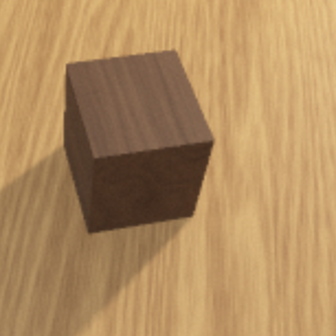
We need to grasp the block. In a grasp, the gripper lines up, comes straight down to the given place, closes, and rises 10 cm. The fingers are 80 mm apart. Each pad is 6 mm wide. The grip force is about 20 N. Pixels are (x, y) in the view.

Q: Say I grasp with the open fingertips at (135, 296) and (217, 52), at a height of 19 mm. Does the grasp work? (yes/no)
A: no
